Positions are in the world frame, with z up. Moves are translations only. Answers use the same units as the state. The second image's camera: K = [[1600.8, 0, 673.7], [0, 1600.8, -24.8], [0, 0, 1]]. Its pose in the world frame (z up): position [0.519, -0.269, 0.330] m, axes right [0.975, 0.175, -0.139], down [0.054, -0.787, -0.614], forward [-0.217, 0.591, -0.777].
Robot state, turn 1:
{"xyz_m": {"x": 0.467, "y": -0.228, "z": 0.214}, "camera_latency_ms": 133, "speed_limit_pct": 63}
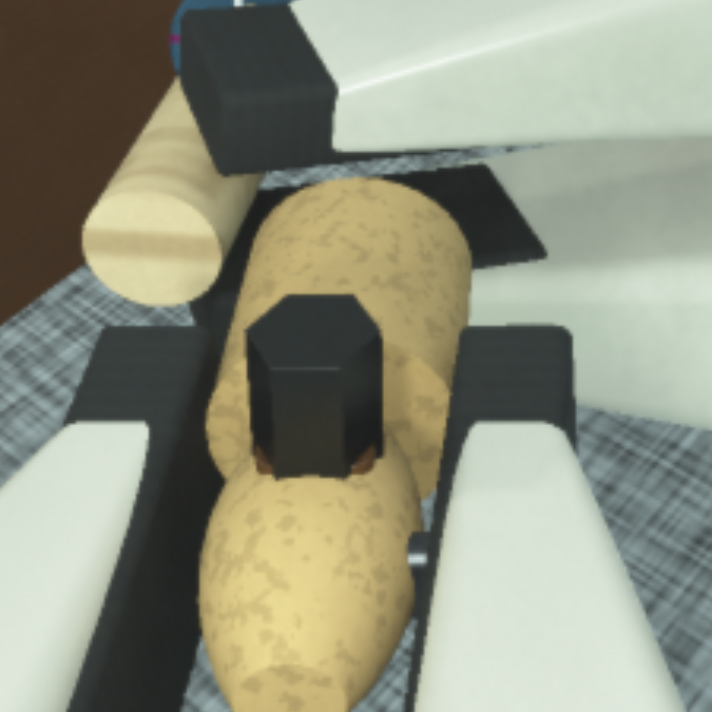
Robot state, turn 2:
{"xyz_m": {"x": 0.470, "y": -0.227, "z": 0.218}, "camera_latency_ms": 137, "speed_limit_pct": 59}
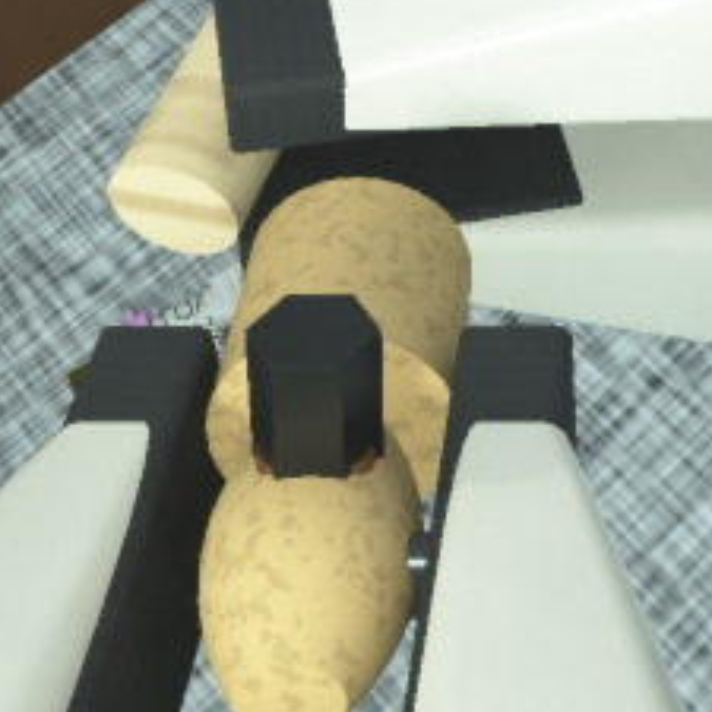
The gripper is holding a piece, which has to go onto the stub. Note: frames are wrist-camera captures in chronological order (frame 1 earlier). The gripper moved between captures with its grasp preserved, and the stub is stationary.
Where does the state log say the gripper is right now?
{"x": 0.470, "y": -0.227, "z": 0.218}

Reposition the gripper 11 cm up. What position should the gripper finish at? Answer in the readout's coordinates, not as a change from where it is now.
{"x": 0.470, "y": -0.227, "z": 0.328}
